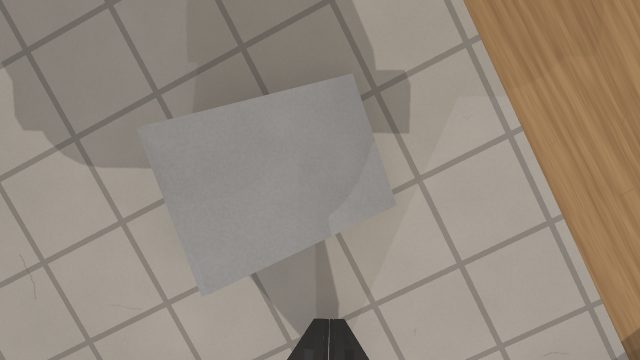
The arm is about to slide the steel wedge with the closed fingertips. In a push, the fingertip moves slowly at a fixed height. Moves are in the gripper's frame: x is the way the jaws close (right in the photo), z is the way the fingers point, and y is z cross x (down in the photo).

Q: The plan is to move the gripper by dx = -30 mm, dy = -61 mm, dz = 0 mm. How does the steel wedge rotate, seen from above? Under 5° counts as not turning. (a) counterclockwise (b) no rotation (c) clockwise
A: c

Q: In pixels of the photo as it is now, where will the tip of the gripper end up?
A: [243, 167]

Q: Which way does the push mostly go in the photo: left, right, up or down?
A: up
